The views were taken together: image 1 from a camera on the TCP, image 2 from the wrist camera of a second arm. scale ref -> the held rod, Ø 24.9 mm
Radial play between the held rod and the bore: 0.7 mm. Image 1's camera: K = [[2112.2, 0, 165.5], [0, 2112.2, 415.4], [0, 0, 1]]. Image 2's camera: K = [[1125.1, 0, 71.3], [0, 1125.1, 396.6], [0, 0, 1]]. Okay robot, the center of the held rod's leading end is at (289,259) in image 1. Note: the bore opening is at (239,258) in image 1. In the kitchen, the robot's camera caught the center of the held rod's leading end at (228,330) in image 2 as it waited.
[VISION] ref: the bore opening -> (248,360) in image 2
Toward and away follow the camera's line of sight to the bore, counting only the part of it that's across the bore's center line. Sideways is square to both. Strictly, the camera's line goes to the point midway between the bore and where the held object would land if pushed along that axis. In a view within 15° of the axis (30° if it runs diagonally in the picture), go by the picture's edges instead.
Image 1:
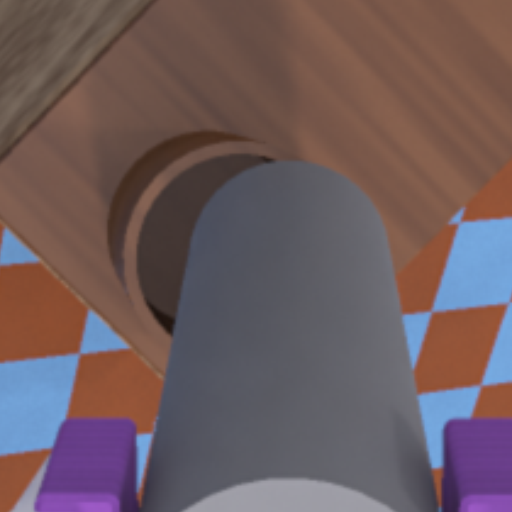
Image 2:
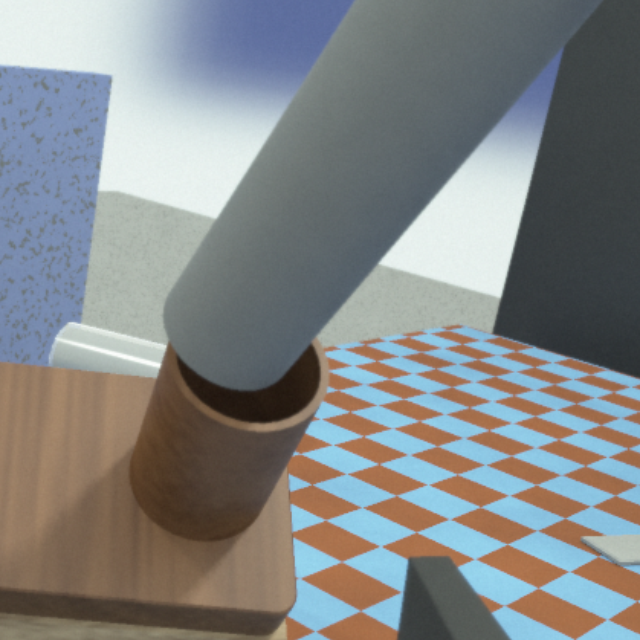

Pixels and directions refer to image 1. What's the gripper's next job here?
Tilt the held rod's tail end 7° to the right and 9° toward the top of the picture, pivoting on its tip. Shift the held rod 6 mm to the left. Then push it straight in.
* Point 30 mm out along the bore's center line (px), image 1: (269,282)
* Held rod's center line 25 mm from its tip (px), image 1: (289,311)
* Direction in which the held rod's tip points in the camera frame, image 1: [0.06, -0.31, 0.95]
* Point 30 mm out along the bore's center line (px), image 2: (296,250)
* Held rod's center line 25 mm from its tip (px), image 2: (294,241)
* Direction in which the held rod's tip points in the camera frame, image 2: [-0.31, 0.52, 0.79]
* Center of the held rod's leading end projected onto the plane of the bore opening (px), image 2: (224,339)
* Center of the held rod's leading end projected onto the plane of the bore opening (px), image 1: (286,257)
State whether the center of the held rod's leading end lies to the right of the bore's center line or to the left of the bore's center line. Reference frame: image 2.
Left
